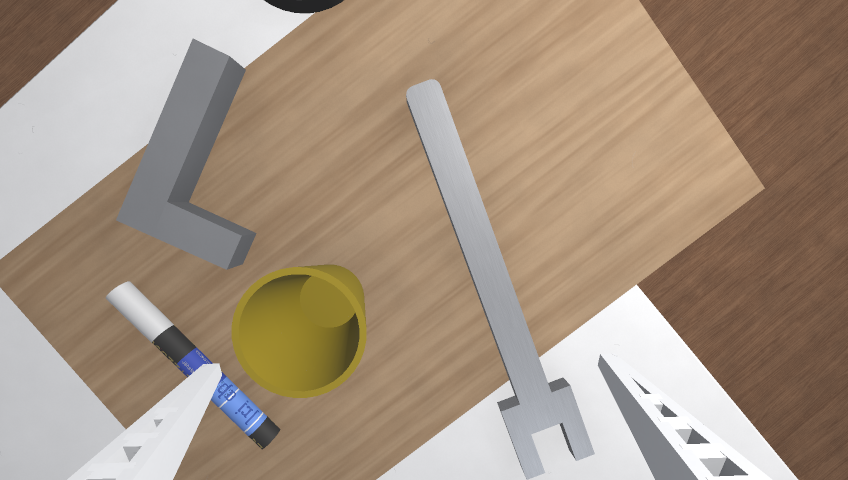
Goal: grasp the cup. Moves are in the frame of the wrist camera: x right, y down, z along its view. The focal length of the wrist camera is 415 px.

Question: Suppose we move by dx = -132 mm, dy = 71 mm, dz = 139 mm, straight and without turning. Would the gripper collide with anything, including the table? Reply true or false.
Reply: false

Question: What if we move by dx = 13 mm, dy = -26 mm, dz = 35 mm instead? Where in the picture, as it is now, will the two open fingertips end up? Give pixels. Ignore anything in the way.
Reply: (304, 269) and (595, 264)

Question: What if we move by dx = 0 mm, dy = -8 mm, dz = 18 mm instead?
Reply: (247, 327) and (576, 320)

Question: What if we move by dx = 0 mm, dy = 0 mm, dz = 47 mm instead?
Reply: (278, 332) and (550, 326)

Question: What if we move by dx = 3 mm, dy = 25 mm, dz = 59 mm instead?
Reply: (295, 384) and (548, 377)
